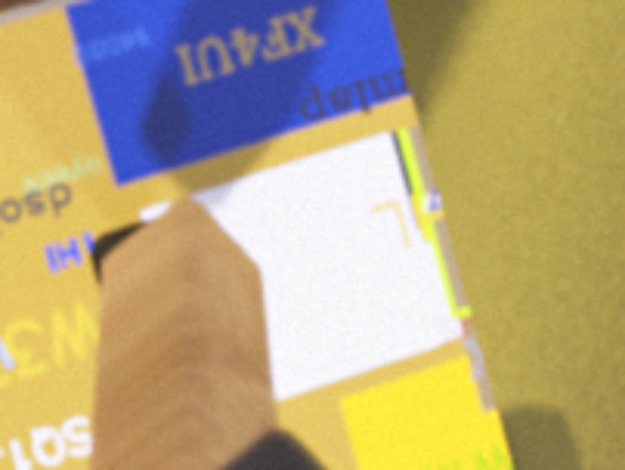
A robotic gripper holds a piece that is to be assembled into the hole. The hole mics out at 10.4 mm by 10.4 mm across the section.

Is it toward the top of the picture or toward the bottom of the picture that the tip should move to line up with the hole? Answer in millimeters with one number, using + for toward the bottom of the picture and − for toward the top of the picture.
2
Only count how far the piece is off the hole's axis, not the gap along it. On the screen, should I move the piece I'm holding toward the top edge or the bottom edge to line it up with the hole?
bottom
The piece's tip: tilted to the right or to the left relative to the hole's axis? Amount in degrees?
right, 12.5°
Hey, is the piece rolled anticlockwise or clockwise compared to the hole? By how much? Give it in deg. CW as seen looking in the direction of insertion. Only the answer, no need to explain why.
anticlockwise, 27.2°
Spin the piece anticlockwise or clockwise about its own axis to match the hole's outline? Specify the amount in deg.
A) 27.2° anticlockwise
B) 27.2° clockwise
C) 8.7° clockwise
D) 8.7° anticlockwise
B
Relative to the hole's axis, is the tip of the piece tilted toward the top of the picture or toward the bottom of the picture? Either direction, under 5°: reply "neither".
up
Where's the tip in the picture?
x=183, y=271
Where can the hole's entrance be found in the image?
x=161, y=279
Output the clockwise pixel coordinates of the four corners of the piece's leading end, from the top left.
x=93, y=266, x=188, y=186, x=273, y=275, x=177, y=353
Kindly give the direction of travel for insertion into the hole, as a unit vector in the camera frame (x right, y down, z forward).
[-0.24, -0.06, 0.97]
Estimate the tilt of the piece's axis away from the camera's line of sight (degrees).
22.7°
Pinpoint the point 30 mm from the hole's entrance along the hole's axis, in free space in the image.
x=257, y=325
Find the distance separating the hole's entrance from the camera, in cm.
19.0 cm
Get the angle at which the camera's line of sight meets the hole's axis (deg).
14.3°
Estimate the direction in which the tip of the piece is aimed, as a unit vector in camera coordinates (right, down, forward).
[-0.02, -0.35, 0.94]
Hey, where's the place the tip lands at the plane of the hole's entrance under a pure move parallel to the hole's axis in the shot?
x=155, y=259
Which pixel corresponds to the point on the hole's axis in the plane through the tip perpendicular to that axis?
x=189, y=292
